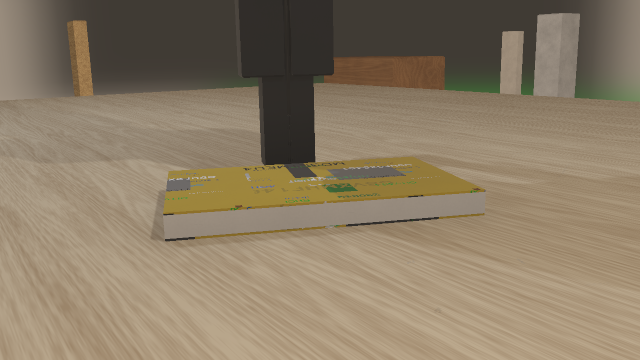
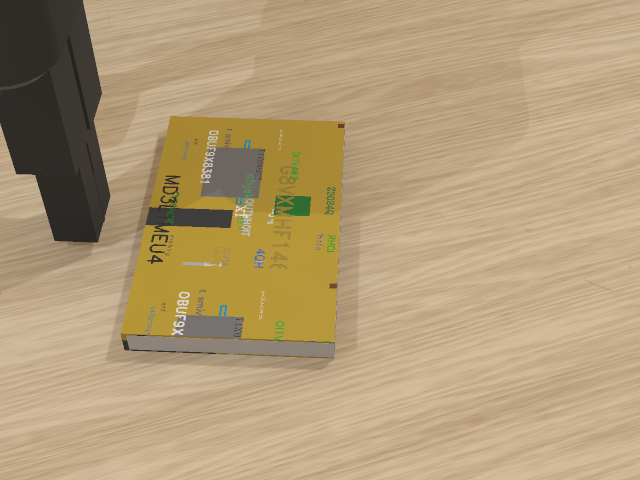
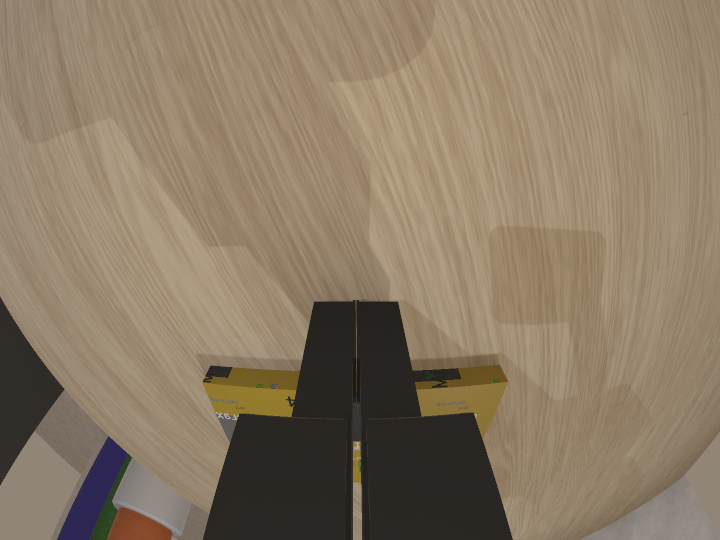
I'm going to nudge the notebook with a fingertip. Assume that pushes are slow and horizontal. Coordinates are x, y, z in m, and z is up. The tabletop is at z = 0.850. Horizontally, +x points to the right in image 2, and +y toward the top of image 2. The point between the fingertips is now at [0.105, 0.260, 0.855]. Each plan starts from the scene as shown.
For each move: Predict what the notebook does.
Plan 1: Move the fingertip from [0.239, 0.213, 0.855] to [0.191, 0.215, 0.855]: It slides, and turns clockwise by about 20° (seen from above).
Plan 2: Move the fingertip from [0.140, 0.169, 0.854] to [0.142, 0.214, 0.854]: It slides, and turns clockwise by about 10° (seen from above).
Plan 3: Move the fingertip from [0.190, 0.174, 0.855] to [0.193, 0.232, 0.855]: It slides, and turns counterclockwise by about 5° (seen from above).
